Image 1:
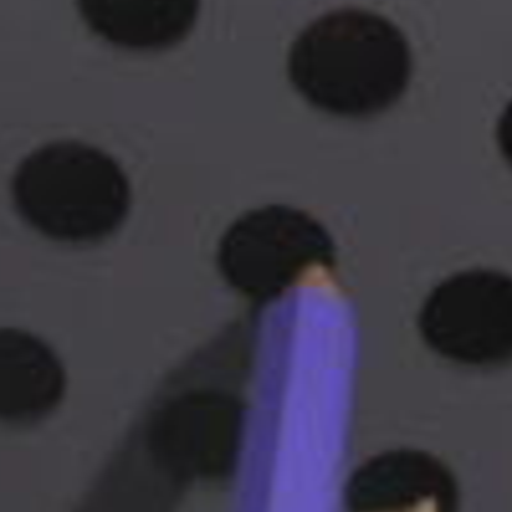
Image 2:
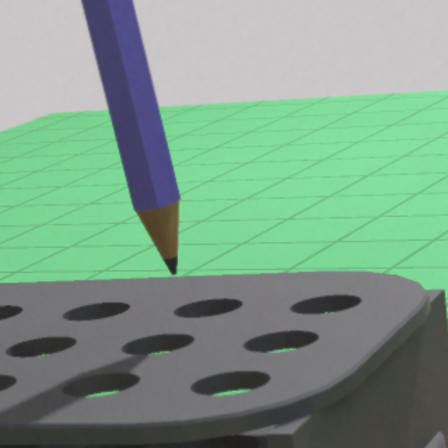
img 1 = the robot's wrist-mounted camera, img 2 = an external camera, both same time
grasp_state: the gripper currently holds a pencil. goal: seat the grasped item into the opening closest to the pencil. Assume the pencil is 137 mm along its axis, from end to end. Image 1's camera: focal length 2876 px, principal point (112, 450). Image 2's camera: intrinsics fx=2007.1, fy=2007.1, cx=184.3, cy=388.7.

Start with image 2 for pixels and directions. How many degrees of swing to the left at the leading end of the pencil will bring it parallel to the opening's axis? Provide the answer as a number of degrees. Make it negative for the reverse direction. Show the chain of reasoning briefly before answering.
Leading end at (174, 274)
30 mm back along its center line: (118, 46)
If it were straight, that would be at (140, 40)
The difference has a component of 23.5 px to the left
At about 8.09 px/mm, that's 23.5 / 8.09 = 2.9 mm
Its rear end leans asin(2.9 / 30) = 6° that way, so its leading end points to the right
=> 6
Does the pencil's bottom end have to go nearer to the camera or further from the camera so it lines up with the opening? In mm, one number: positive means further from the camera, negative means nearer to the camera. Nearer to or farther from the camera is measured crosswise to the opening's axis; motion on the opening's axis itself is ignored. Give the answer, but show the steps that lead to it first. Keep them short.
Image 2: leading end at (174, 274), opening at (157, 344)
Image 1: leading end at (317, 263), opening at (275, 260)
Let g be the gap along the axis, d the offset away from image 2's camera, and s the offset to the right in image 2
s ≈ 3.4 mm
In image 2 it looks 8.6 mm out along the axis: 0.97 g + 0.25 d = 8.6
In image 1 it looks 0.3 mm out along the axis: 0.42 g - 0.91 d - 0.07 s = 0.3
Solving: g = 8.1 mm, d = 3.1 mm
=> -3.1
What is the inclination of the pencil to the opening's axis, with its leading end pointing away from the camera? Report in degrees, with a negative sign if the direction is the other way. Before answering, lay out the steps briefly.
Leading end at (174, 274)
30 mm back along its center line: (118, 46)
If it were straight, that would be at (140, 40)
The difference has a component of 1.3 px nearer to the camera
At about 0.87 px/mm, that's 1.3 / 0.87 = 1.5 mm
Its rear end leans asin(1.5 / 30) = 3° that way, so its leading end points further from the camera
=> 3
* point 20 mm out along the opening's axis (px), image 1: (279, 375)
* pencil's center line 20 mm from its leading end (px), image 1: (299, 398)
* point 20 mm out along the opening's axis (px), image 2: (135, 190)
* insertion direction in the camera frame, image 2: [0.14, 0.95, 0.28]
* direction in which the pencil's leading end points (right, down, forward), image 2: [0.23, 0.92, 0.32]
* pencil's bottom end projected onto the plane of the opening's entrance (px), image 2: (182, 334)
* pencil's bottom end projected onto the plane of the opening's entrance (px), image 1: (314, 220)
